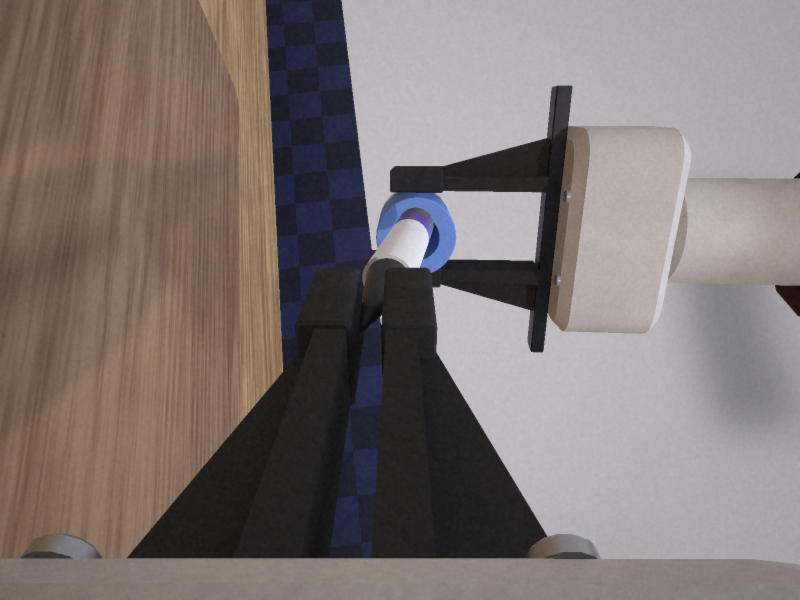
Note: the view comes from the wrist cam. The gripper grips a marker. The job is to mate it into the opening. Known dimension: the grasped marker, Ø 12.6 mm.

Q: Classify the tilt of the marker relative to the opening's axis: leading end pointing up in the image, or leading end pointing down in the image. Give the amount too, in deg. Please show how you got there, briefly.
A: Leading end at (416, 224)
50 mm back along its center line: (394, 267)
If it were straight, that would be at (420, 266)
The difference has a component of 0.9 px down in the image
At about 3.67 px/mm, that's 0.9 / 3.67 = 0.2 mm
Its rear end leans asin(0.2 / 50) = 0° that way
=> 0°
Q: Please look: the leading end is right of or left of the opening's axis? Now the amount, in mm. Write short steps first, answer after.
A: Leading end at (416, 224), opening at (416, 238)
Gap along the axis ≈ 20.9 mm
Pushed straight in, it lands at (414, 213)
Its miss has a component of 1.6 px left
Scale that way ≈ 2.51 px/mm
Offset = 1.6 / 2.51 = 0.6 mm
=> left, 0.6 mm
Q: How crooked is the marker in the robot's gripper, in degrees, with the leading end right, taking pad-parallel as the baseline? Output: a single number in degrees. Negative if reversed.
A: 8
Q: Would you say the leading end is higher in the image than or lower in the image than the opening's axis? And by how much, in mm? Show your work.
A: Leading end at (416, 224), opening at (416, 238)
Gap along the axis ≈ 20.9 mm
Pushed straight in, it lands at (414, 213)
Its miss has a component of 24.9 px up in the image
Scale that way ≈ 2.47 px/mm
Offset = 24.9 / 2.47 = 10.1 mm
=> higher, 10.1 mm
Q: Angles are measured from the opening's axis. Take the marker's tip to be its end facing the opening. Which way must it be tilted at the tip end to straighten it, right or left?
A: left
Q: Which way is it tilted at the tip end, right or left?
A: right
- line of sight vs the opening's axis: 14°
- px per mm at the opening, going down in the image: 2.4
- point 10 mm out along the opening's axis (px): (416, 244)
